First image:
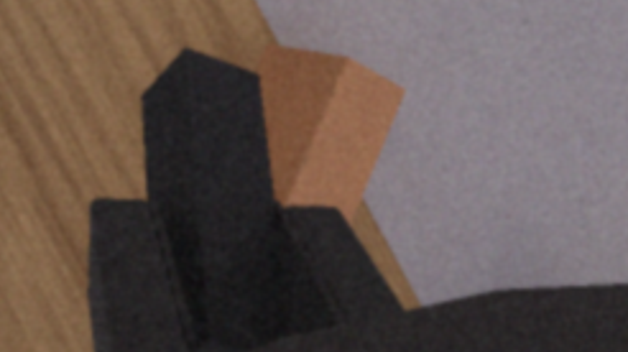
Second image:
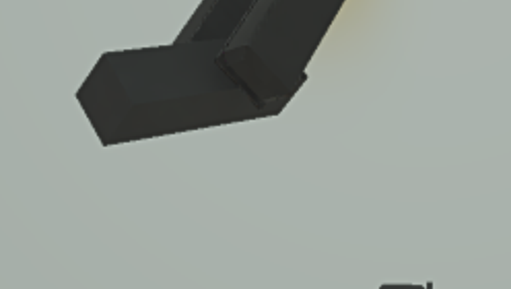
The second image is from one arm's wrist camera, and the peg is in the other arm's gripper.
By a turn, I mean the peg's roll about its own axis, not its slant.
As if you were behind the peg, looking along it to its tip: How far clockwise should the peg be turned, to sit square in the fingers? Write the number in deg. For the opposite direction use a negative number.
-27

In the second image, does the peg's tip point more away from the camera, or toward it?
toward

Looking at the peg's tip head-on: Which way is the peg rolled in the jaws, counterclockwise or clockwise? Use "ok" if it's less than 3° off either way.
counterclockwise

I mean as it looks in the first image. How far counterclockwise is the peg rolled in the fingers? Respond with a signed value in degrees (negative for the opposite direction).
-27

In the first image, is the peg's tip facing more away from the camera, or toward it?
away
